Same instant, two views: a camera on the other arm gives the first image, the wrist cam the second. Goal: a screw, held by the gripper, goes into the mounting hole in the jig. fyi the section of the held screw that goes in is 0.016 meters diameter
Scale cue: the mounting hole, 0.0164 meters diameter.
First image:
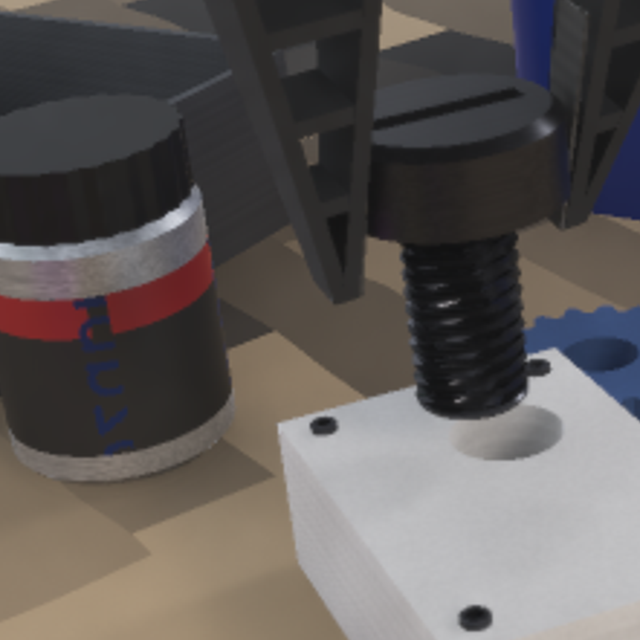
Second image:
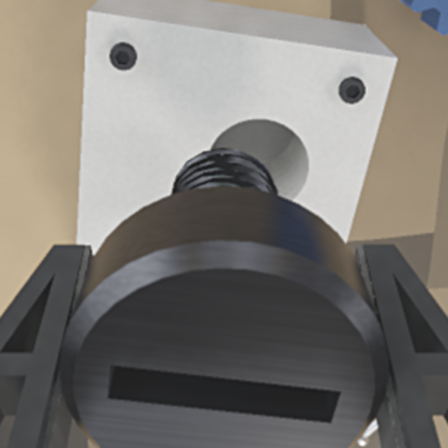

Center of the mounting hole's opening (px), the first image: (506, 431)
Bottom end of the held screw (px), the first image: (472, 394)
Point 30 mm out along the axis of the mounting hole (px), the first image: (488, 235)
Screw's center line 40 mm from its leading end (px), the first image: (446, 119)
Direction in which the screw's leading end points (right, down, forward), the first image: [0.12, 0.89, 0.45]
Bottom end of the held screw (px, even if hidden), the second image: (224, 196)
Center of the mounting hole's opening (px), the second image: (257, 168)
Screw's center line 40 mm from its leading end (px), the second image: (224, 384)
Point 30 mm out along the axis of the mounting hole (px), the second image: (269, 270)
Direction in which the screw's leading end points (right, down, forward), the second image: [0.00, -0.47, 0.88]
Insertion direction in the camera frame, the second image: [0.00, -0.47, 0.88]
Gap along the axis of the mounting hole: 8.1 mm
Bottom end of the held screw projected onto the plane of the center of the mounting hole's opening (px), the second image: (224, 173)
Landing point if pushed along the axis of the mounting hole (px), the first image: (477, 446)
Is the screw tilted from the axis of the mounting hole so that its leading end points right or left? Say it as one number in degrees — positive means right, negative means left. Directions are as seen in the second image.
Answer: 0
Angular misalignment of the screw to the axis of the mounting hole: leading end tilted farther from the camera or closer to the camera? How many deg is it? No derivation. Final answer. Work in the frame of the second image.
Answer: 0°
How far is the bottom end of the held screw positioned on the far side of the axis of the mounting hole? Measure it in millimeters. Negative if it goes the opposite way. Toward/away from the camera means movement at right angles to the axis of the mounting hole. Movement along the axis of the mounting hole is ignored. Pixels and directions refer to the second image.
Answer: 0.6
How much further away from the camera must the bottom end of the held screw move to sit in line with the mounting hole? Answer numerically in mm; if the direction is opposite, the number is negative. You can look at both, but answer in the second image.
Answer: -0.6
